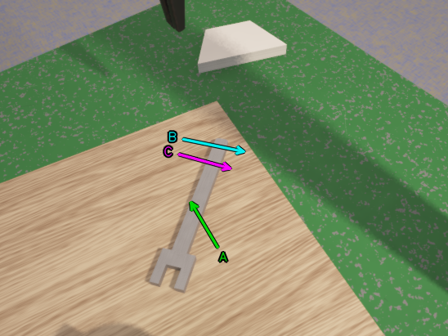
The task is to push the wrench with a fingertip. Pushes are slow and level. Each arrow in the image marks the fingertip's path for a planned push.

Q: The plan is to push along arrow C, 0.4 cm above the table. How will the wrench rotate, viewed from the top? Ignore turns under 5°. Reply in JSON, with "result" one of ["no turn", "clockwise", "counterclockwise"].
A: {"result": "clockwise"}
